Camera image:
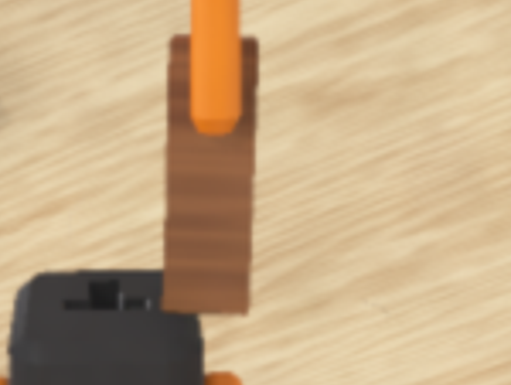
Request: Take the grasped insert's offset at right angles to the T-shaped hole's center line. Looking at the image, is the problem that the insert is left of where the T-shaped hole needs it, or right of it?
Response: It's right of it.

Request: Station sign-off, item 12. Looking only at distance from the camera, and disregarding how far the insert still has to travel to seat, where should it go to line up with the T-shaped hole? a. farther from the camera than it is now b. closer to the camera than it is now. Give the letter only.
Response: a

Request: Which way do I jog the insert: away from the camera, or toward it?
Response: away
